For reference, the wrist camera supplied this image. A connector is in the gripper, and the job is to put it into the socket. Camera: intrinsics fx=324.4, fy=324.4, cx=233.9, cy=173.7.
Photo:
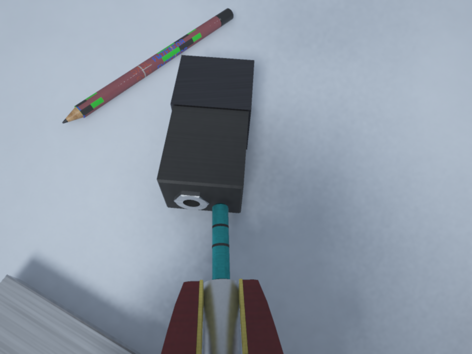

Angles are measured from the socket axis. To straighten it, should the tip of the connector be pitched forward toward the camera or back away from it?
The tip should be pitched forward toward the camera.
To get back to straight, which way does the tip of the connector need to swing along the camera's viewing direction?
Toward the camera
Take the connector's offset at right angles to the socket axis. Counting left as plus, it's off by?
-11.5 mm
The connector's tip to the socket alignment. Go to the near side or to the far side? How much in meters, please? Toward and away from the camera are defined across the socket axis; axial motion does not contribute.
far side, 0.0050 m
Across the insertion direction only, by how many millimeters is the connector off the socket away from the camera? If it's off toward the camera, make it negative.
-5.0 mm
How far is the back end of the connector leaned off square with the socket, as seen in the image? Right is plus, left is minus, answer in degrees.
6.0°
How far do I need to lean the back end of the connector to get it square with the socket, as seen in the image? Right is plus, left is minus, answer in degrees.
-6.0°
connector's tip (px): (220, 205)
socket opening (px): (191, 203)
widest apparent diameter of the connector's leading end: 11 px
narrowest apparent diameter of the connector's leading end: 5 px
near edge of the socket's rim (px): (191, 199)
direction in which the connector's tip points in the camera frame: [-0.03, -0.85, 0.52]
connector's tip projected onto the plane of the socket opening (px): (220, 201)
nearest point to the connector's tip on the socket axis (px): (190, 206)
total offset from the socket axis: 0.0125 m
